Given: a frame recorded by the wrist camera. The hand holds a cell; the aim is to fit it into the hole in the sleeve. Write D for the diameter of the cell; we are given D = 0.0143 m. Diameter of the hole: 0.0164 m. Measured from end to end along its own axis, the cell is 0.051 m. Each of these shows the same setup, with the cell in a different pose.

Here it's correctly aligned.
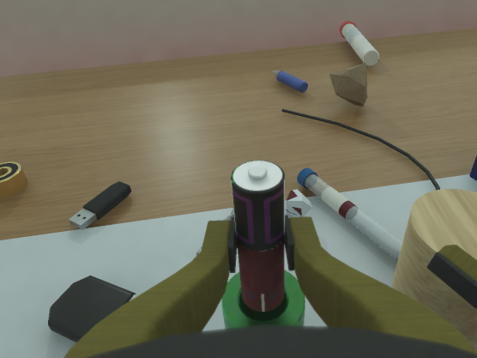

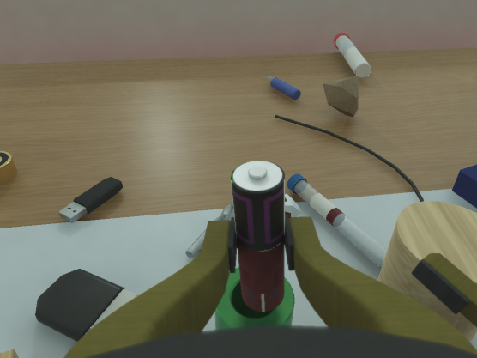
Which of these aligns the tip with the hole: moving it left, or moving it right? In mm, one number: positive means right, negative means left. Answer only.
-3
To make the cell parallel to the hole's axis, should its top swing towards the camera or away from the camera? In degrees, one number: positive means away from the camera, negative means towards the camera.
+0.8
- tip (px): (262, 293)

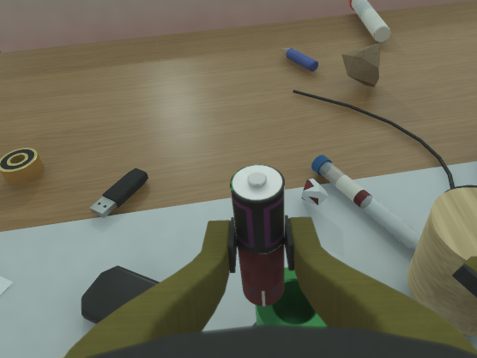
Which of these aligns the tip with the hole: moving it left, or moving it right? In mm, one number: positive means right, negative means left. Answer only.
+11
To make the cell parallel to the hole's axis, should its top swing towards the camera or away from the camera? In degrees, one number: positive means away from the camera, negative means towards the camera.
+0.1
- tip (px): (263, 287)
